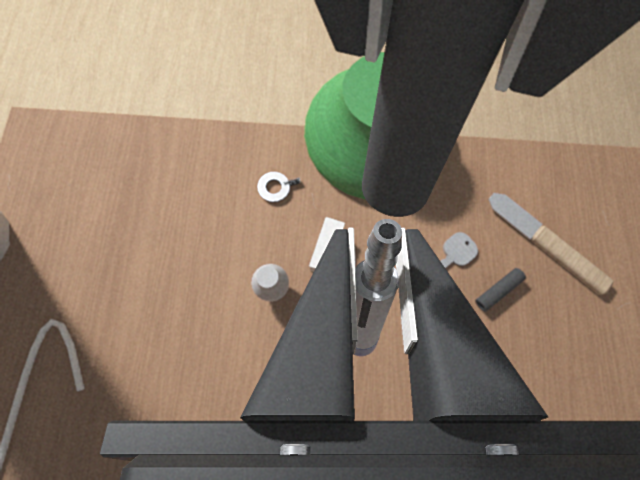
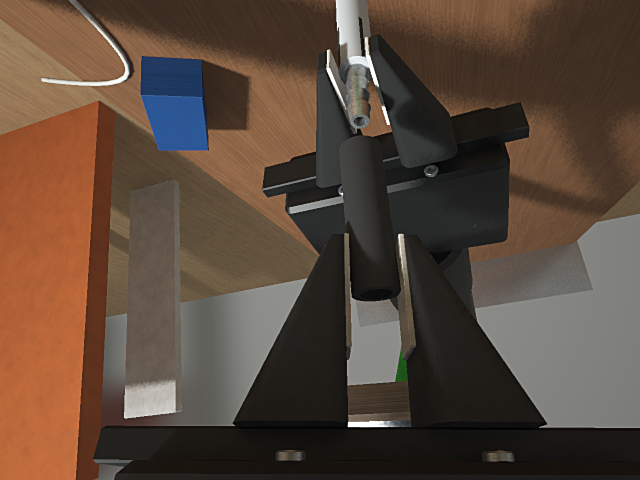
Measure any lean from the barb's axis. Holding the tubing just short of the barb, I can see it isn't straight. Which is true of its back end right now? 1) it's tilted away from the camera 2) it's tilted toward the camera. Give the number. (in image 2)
1
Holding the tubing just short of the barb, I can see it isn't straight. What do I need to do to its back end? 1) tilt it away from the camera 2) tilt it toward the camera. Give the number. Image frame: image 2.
2
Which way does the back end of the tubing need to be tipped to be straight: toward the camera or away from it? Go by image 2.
The back end needs to be tipped toward the camera.
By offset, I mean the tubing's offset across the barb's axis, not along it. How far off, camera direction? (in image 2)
1.4 mm too close to the camera.
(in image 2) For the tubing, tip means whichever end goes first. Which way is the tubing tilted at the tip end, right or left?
Left
